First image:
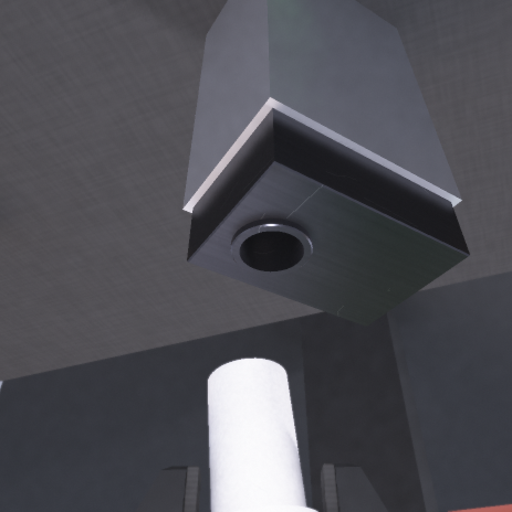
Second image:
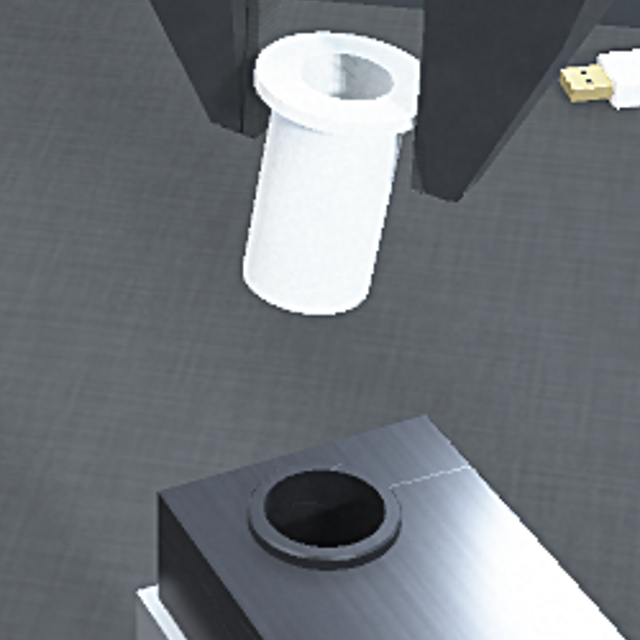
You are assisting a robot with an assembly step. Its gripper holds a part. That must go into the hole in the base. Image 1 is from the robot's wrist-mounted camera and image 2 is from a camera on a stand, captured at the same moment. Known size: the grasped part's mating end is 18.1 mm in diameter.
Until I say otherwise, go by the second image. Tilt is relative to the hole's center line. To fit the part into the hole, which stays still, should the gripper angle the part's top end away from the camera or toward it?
Angle the top end 2 degrees toward the camera.

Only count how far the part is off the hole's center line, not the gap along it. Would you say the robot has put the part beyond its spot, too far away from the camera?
Yes

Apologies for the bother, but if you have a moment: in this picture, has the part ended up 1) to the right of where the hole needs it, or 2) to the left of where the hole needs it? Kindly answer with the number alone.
2

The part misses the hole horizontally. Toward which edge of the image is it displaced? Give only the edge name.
left

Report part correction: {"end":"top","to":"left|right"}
{"end":"top","to":"left"}

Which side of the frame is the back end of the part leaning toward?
Right
